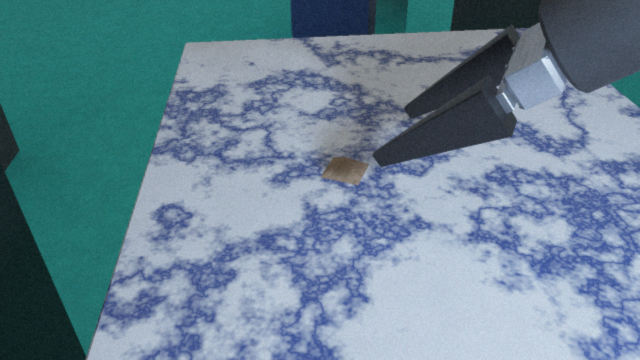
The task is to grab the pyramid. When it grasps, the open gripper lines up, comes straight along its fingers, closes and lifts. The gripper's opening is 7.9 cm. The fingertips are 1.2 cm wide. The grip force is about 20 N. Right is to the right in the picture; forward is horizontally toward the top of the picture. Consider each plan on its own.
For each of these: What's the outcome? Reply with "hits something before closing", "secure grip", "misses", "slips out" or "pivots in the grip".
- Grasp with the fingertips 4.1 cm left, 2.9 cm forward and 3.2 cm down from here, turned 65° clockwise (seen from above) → misses
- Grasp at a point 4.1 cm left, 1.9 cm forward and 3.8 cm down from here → slips out
